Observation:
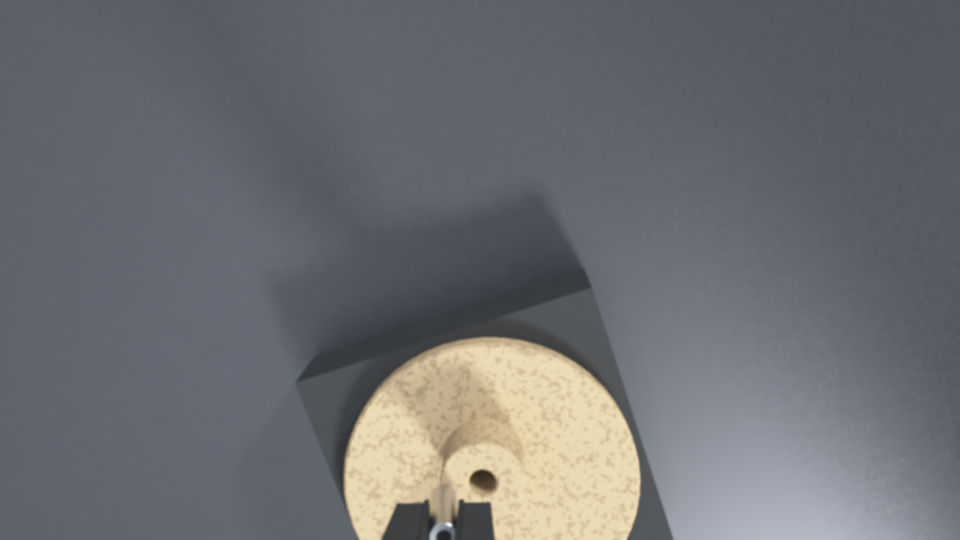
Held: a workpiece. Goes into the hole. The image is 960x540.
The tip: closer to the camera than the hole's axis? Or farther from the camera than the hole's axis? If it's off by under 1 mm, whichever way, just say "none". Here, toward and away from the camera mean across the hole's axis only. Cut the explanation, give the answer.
farther
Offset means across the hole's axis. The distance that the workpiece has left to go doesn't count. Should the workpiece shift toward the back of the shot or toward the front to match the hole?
Toward the front
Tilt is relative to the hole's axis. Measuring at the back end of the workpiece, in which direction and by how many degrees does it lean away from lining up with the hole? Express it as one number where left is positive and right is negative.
-4°
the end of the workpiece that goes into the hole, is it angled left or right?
left
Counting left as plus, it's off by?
8.3 mm
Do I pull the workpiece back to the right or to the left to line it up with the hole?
right
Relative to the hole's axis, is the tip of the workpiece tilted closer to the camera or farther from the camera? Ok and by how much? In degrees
farther, 6 degrees
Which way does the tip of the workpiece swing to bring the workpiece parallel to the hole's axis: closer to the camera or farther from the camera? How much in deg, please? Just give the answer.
closer, 6 degrees
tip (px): [443, 497]
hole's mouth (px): [482, 483]
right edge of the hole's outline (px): [496, 484]
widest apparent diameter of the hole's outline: 28 px
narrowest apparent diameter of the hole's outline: 26 px
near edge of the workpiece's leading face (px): [445, 484]
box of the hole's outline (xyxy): [468, 470, 496, 496]
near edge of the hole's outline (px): [484, 470]
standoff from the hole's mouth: 1.8 mm
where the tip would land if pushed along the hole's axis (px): [444, 493]
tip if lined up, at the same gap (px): [482, 486]
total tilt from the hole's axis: 7 degrees
